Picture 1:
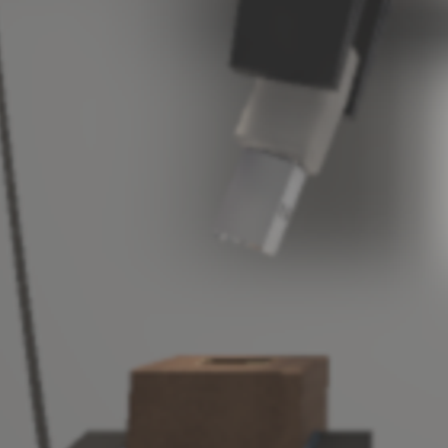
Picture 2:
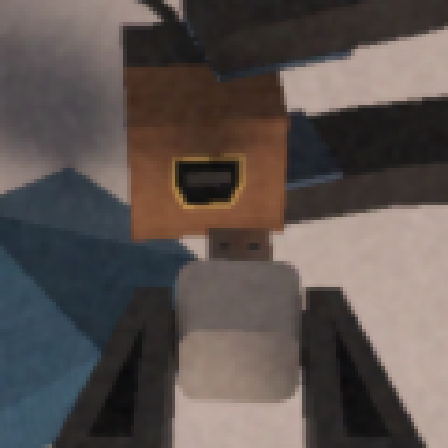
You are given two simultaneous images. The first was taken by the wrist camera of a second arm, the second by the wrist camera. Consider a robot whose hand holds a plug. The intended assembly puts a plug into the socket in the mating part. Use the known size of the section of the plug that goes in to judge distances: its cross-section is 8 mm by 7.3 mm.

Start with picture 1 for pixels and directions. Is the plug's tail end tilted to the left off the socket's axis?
no
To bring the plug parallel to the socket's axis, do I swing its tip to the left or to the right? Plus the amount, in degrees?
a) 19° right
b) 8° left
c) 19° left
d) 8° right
a
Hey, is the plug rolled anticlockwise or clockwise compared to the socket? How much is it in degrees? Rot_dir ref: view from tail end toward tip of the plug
1° clockwise
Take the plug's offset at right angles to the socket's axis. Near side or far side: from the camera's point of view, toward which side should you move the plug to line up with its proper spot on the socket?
Far side
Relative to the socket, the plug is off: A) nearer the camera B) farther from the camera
A
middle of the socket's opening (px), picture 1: (236, 361)
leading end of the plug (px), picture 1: (241, 244)
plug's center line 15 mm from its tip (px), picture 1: (284, 137)
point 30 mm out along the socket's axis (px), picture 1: (247, 132)
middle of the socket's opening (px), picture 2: (208, 182)
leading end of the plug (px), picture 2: (238, 253)
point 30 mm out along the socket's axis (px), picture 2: (227, 342)
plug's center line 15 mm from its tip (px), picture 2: (238, 306)
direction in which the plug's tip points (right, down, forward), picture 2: [0.00, -0.35, 0.94]
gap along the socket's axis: 0.0151 m
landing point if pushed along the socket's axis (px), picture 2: (228, 178)
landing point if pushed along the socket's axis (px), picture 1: (236, 362)
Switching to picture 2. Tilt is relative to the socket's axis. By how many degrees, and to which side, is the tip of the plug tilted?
4° to the right
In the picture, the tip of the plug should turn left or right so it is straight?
left
